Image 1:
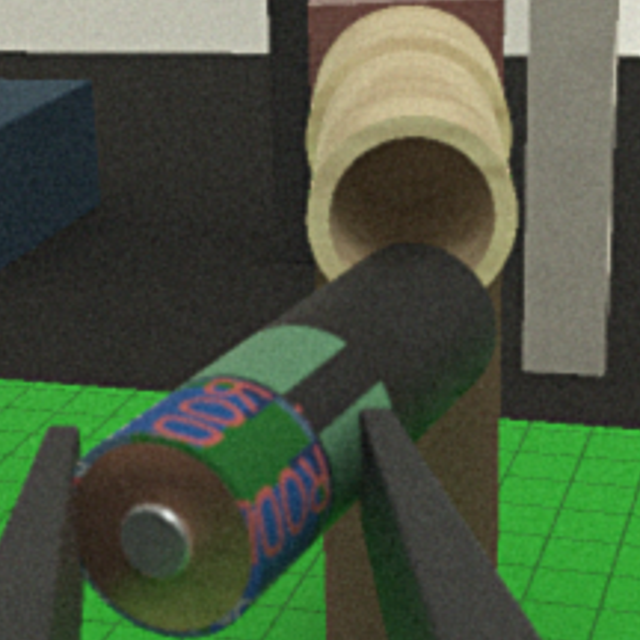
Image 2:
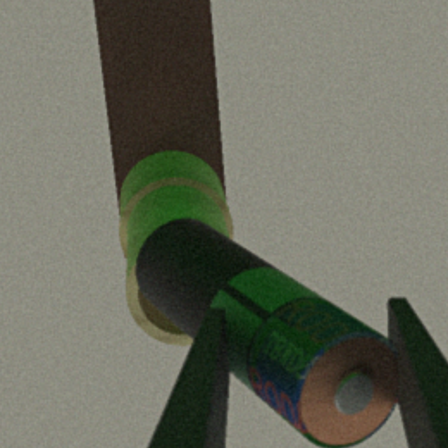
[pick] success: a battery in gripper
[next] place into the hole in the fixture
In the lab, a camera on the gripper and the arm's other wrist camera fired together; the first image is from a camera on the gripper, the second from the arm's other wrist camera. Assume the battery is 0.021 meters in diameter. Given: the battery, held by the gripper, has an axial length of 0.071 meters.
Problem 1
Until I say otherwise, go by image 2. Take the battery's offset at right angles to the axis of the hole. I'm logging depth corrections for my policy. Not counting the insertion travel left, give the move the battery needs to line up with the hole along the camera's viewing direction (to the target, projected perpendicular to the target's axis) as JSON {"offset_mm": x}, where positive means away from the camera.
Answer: {"offset_mm": 11}
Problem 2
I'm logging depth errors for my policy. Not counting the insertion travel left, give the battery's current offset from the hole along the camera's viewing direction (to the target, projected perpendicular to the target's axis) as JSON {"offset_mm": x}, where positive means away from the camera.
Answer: {"offset_mm": -11}
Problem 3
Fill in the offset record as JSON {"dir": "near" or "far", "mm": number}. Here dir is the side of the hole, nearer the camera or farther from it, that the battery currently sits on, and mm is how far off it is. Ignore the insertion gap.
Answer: {"dir": "near", "mm": 11}
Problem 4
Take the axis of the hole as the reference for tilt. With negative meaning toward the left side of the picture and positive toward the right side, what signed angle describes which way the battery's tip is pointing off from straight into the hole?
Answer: -21°
